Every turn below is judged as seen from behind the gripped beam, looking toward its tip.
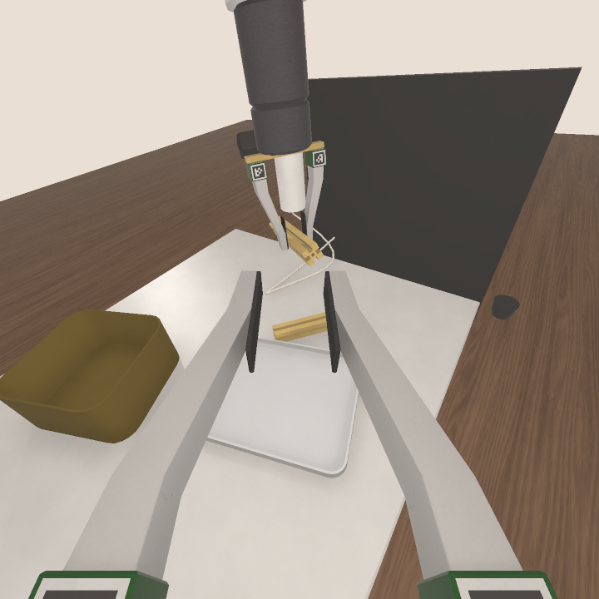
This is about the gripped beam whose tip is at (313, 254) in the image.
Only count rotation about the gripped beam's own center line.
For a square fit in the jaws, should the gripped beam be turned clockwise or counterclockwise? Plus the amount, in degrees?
counterclockwise, 22.1 degrees

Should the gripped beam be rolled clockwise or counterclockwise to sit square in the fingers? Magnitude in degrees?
counterclockwise, 22.1 degrees
